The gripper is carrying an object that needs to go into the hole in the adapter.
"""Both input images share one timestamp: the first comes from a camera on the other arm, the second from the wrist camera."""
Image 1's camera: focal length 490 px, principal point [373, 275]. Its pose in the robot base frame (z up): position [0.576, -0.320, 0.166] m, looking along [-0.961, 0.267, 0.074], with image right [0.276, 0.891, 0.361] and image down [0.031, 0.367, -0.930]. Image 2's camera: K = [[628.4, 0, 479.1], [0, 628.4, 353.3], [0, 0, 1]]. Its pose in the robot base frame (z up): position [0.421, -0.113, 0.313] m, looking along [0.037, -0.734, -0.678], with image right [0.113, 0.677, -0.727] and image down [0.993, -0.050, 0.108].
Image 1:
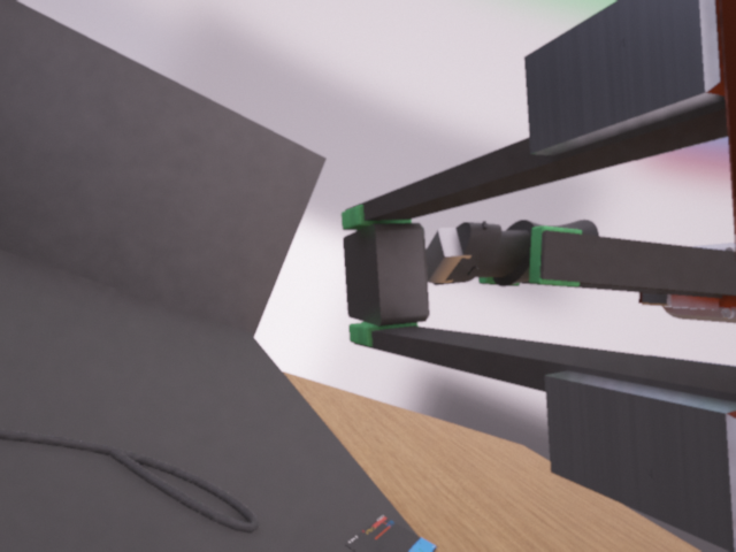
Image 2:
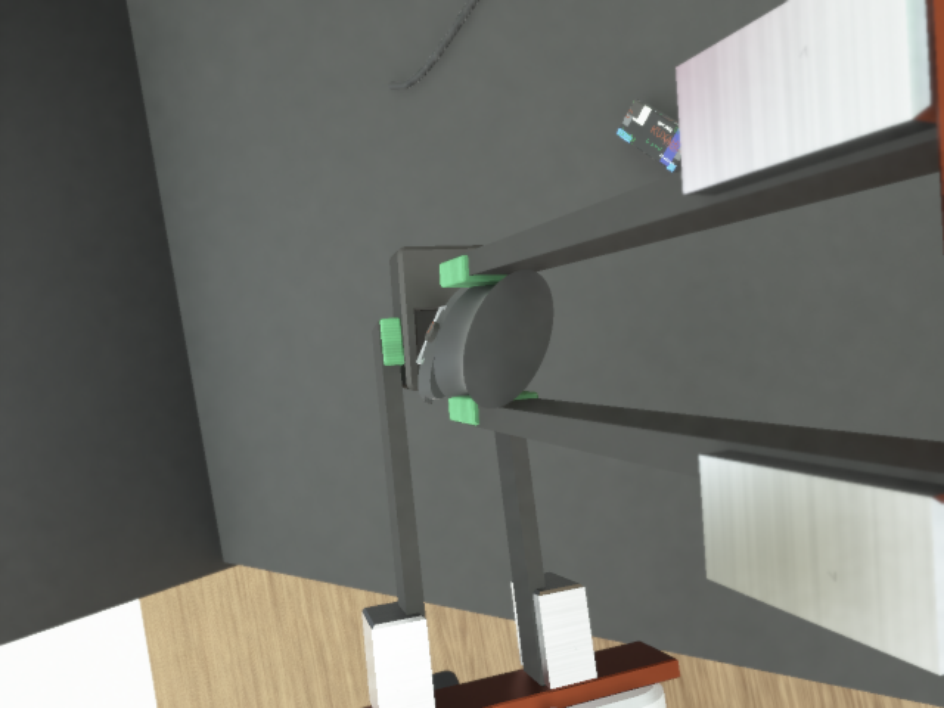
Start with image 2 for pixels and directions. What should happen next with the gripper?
Roll the object 28° anticlockwise, as seen from its back end. Then slide it straight in.
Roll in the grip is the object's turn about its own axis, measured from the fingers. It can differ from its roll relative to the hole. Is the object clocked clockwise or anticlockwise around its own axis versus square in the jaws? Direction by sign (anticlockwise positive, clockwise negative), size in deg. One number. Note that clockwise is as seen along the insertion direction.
-28
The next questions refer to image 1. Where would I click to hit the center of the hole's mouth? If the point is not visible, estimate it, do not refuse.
[411, 260]
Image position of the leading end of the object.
[432, 256]
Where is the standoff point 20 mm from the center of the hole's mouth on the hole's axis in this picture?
[466, 257]
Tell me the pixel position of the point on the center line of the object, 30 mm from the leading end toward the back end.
[512, 254]
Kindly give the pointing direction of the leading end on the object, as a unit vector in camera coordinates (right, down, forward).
[-0.96, 0.03, -0.27]
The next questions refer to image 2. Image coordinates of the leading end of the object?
[442, 341]
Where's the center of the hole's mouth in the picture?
[439, 342]
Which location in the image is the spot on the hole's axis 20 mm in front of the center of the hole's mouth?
[456, 341]
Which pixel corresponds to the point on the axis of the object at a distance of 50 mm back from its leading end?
[503, 338]
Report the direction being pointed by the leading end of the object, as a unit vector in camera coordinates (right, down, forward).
[-0.33, 0.00, 0.94]
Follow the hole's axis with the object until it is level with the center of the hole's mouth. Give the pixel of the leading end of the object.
[436, 342]
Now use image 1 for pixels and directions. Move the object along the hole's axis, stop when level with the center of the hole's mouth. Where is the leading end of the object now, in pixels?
[411, 257]
